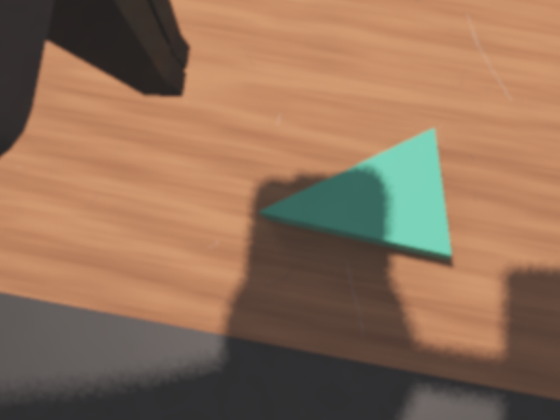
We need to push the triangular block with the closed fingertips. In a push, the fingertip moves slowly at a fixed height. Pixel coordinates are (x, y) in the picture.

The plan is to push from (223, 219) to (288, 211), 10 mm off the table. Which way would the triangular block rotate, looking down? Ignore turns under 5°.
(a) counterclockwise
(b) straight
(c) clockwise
b
